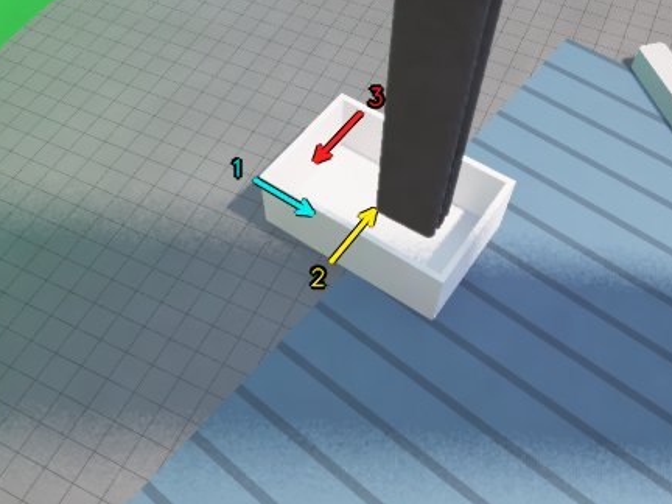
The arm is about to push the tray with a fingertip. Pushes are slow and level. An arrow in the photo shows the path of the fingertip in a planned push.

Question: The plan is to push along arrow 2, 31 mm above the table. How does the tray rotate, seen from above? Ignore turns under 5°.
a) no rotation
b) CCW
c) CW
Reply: a
